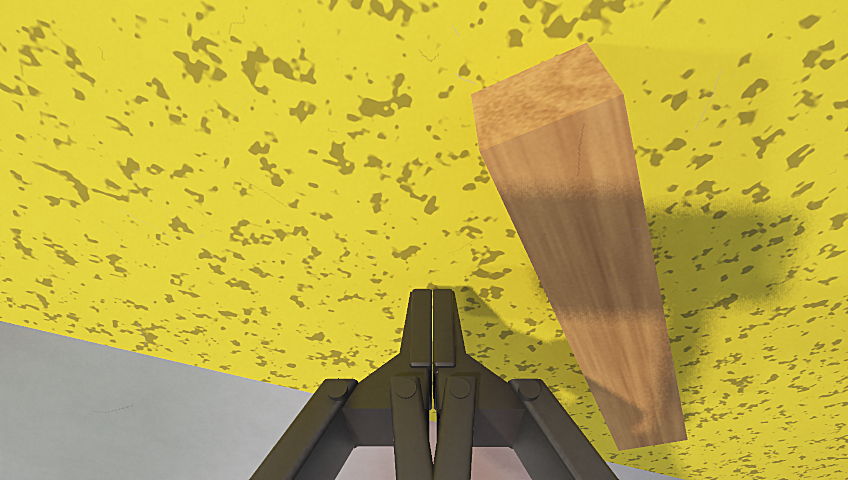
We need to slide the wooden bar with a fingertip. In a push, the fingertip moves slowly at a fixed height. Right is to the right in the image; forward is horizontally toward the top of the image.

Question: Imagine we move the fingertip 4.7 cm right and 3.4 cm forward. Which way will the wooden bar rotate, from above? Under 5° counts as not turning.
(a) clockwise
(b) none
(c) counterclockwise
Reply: a
